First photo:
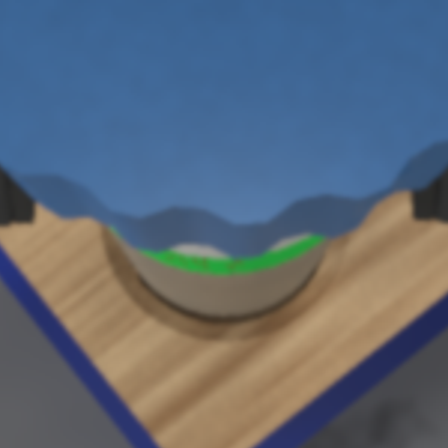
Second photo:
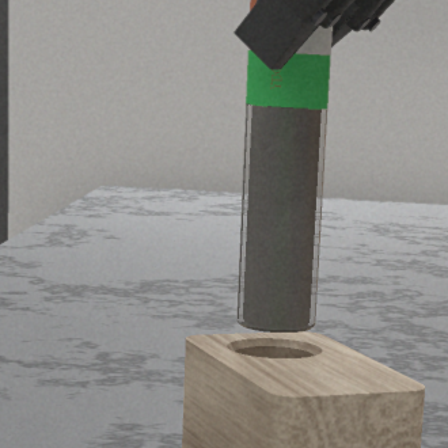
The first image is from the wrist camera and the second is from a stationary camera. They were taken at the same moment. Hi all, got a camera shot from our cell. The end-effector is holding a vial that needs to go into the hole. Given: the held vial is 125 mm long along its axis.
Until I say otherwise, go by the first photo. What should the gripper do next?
It's lined up and straight, so slide it straight in.
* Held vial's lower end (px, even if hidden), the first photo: (225, 209)
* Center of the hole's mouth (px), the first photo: (225, 216)
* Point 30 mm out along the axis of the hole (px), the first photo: (225, 182)
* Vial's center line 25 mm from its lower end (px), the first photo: (224, 180)
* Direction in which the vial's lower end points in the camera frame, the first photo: [0.02, 0.06, 1.00]
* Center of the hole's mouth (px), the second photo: (274, 348)
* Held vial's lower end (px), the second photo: (275, 325)
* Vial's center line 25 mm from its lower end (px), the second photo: (280, 239)
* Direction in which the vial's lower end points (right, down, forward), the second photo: [-0.06, 0.97, 0.24]
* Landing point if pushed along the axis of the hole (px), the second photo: (274, 348)
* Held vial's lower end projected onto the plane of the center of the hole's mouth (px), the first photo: (225, 216)
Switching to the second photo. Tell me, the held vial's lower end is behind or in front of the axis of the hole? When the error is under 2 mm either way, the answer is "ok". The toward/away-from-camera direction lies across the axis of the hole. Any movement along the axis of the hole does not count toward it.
ok
